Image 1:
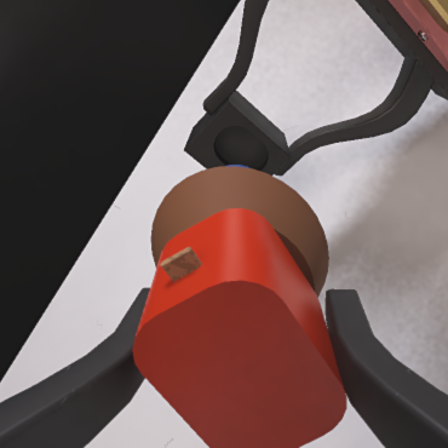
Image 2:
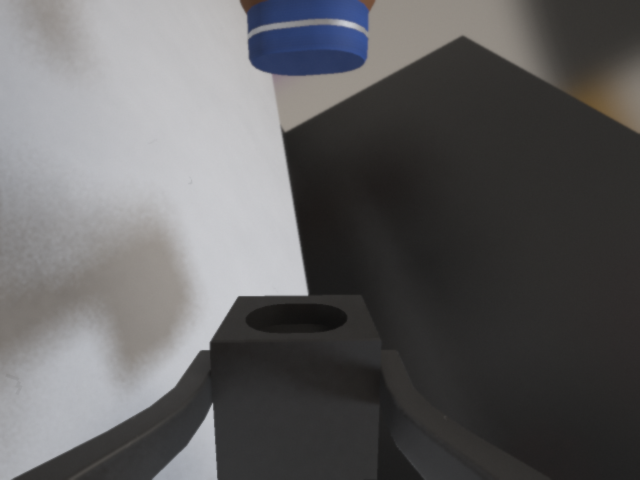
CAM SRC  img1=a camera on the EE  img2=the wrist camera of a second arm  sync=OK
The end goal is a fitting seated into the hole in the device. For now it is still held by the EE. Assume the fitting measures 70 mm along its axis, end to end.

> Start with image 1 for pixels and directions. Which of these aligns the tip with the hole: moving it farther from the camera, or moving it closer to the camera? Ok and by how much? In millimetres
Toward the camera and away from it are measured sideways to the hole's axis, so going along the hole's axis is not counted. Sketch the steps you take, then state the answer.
Image 1: tip at (240, 200), hole at (241, 151)
Image 2: tip at (307, 64), hole at (296, 316)
Let g be the gap along the axis, d the offset away from image 1's camera, and s the offset to the right in image 1
s ≈ 0.4 mm
In image 1 it looks 15.7 mm out along the axis: 0.34 g + 0.94 d = 15.7
In image 2 it looks 54.9 mm out along the axis: 0.92 g + 0.3 d - 0.24 s = 54.9
Solving: g = 61.6 mm, d = -5.6 mm
=> farther, 5.6 mm
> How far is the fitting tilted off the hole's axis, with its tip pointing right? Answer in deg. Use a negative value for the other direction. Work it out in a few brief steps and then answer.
Tip at (240, 200)
50 mm back along its center line: (243, 301)
If it were straight, that would be at (238, 306)
The difference has a component of 5.2 px right
At about 4.76 px/mm, that's 5.2 / 4.76 = 1.1 mm
Its tail end leans asin(1.1 / 50) = 1° that way, so its tip points left
=> -1
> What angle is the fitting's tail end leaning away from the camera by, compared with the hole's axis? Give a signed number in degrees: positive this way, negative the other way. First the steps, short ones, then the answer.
If it were straight, the fitting would be seen about 27° from end-on
It's seen about 25° from end-on
Its tail end leans 27 - 25 = 2° closer to the camera, so its tip points farther from the camera
=> -2
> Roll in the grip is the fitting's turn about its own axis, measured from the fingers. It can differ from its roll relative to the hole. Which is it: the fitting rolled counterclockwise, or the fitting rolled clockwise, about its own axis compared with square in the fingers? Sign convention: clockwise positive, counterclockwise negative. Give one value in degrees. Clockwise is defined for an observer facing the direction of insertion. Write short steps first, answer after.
Across its tip, its midline runs from (216, 214) to (265, 186)
Square in the fingers, that would run from (211, 201) to (269, 199)
So it's rolled about 30° counterclockwise
=> -30
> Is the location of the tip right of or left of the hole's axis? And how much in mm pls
right, 0.4 mm
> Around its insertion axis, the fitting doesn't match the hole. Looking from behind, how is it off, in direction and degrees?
Clockwise by 17°
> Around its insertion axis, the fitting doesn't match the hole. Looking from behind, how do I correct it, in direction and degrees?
Counter-clockwise by 17°
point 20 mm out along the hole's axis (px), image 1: (240, 167)
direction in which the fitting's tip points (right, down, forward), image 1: [-0.08, -0.33, 0.94]
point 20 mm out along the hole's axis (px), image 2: (296, 242)
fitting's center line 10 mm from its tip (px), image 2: (307, 14)
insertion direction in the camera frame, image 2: [0.00, 0.98, 0.17]
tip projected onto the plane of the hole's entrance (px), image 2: (309, 323)
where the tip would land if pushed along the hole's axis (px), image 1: (242, 140)
